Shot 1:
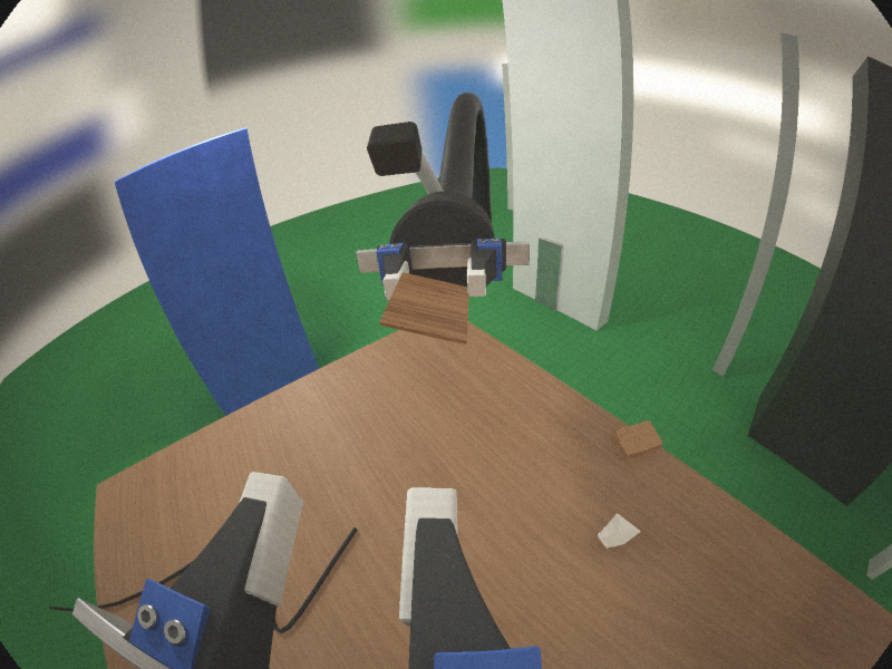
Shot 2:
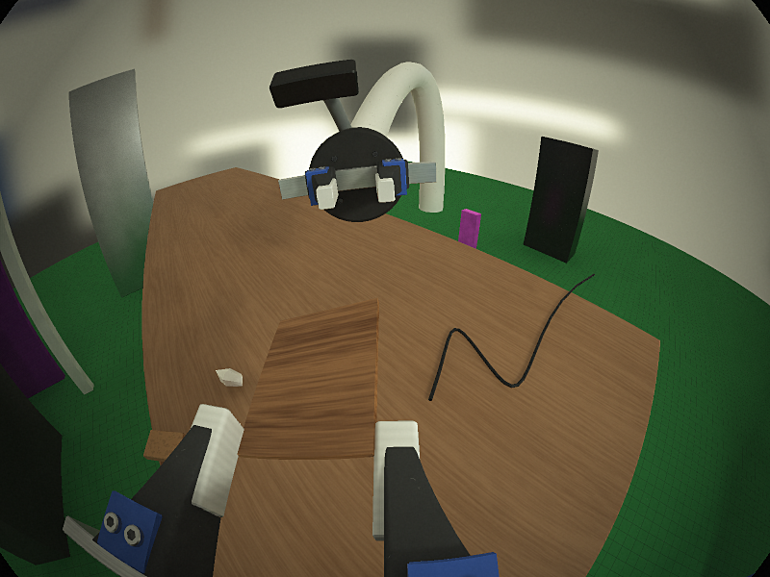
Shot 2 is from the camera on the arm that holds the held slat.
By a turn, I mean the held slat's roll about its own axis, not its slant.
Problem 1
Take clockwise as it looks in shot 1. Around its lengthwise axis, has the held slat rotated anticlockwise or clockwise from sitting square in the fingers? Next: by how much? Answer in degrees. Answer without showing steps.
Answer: Clockwise, 17 deg

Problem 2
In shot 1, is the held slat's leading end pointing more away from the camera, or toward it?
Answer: Toward

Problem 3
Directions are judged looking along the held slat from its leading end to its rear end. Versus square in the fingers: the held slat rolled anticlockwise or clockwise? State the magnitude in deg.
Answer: Clockwise, 17 deg
